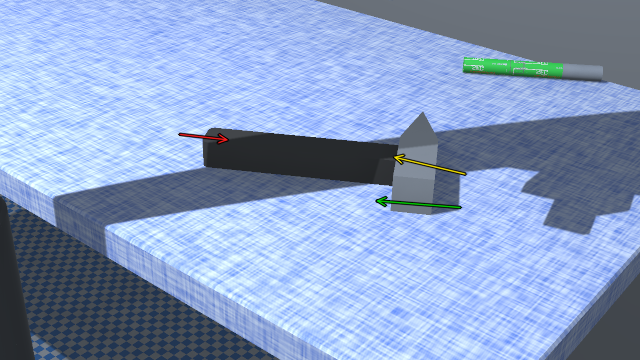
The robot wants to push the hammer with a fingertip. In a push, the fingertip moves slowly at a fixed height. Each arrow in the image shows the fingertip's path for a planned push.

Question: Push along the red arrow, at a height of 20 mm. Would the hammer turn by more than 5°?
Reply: No.
